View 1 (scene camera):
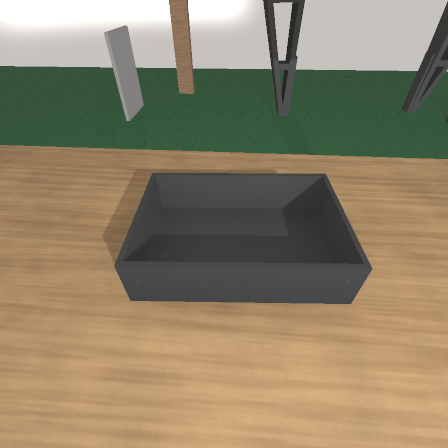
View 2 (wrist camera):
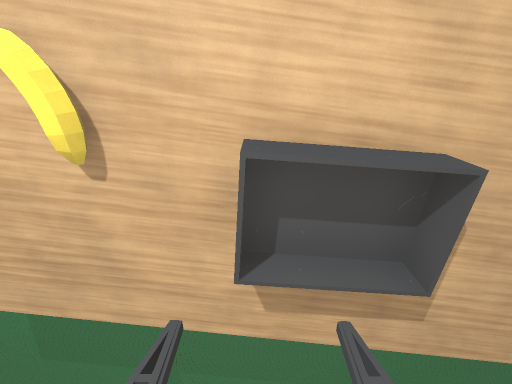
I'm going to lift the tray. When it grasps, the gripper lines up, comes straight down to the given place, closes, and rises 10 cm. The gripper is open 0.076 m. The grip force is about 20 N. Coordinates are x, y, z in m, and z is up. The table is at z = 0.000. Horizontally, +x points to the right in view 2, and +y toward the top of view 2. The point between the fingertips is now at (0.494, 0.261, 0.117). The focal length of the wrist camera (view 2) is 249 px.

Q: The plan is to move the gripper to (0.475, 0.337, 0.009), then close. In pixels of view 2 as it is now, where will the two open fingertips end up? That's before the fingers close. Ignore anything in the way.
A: (186, 131) and (284, 130)

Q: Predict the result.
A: The fingers miss it, and close on air.

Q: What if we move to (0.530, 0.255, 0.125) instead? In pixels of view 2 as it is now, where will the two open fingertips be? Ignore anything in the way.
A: (254, 348) and (415, 349)

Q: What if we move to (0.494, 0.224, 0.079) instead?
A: (204, 313) and (314, 314)
